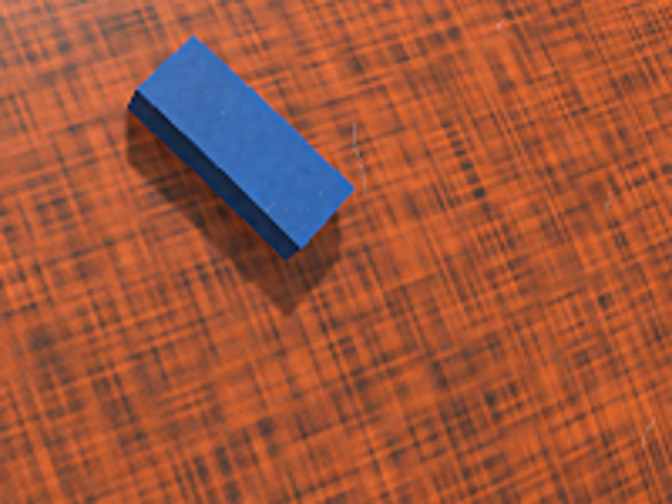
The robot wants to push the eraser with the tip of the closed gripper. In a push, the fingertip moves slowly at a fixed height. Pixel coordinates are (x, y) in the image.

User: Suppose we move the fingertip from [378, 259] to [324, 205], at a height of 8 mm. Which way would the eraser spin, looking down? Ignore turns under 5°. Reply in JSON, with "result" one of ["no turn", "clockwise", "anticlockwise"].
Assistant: {"result": "no turn"}
